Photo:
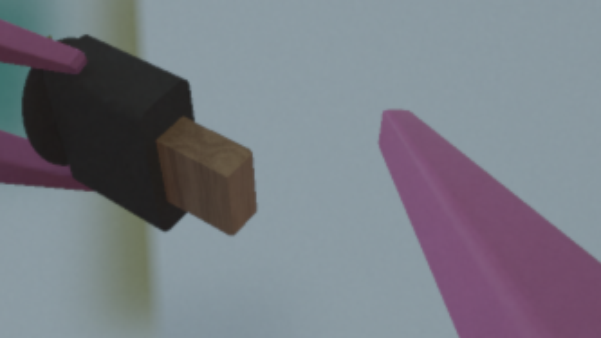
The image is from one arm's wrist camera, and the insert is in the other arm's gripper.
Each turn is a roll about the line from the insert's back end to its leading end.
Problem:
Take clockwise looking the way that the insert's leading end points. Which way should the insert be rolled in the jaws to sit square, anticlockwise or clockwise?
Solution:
Clockwise
